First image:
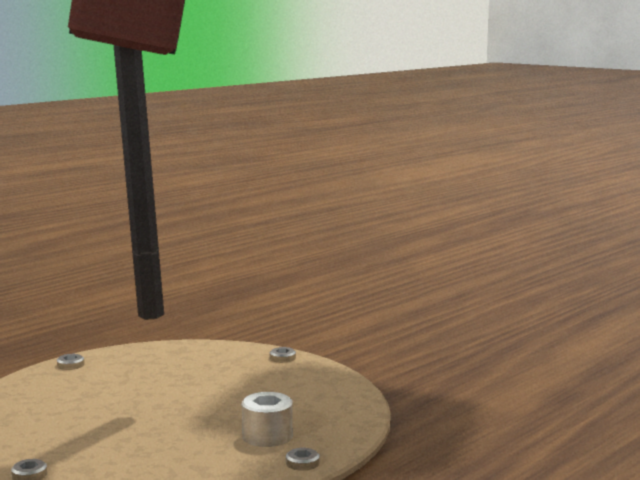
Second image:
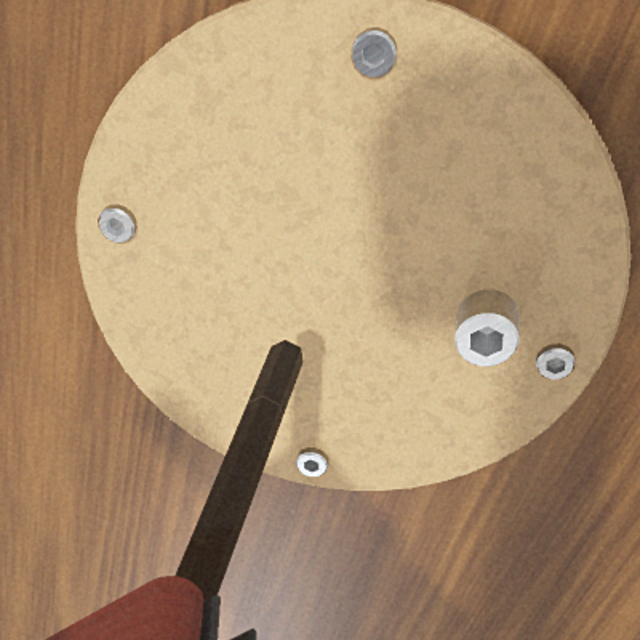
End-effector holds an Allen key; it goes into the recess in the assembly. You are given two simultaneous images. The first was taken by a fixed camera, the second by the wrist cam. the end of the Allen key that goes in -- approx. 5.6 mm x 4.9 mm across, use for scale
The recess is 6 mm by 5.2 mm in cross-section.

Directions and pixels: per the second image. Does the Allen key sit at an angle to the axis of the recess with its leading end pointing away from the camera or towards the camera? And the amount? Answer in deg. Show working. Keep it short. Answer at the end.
If it were straight, the Allen key would be seen about 36° from end-on
It's seen about 38° from end-on
Its back end leans 38 - 36 = 2° away from the camera, so its leading end points towards the camera
Final answer: Towards, 2°
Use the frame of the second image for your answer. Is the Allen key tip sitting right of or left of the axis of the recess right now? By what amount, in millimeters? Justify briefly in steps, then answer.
Leading end at (287, 353), recess at (486, 341)
Gap along the axis ≈ 12.2 mm
Pushed straight in, it lands at (300, 311)
Its miss has a component of 188.2 px left
Scale that way ≈ 6.11 px/mm
Offset = 188.2 / 6.11 = 30.8 mm
Final answer: Left, 30.8 mm
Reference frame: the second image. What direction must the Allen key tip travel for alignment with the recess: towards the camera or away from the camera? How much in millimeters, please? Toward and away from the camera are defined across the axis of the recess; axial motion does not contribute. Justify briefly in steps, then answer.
The second image: leading end at (287, 353), recess at (486, 341)
The first image: leading end at (151, 316), recess at (267, 400)
Let g be the gap along the axis, d the offset away from the second image's camera, and s the offset to the right in the second image
s ≈ -30.8 mm
In the second image it looks 2.0 mm out along the axis: 0.55 g + 0.82 d + 0.15 s = 2.0
In the first image it looks 18.3 mm out along the axis: 0.93 g - 0.3 d - 0.22 s = 18.3
Solving: g = 12.3 mm, d = -0.2 mm
Final answer: Away, 0.2 mm
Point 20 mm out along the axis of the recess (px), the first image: (266, 305)
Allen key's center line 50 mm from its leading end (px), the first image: (130, 82)
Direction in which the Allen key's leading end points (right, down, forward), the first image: [0.05, 0.97, 0.22]
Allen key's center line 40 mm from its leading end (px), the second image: (215, 537)
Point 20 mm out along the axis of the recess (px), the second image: (483, 417)
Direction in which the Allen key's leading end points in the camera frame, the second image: [0.23, -0.67, 0.70]
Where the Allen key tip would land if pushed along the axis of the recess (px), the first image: (153, 370)
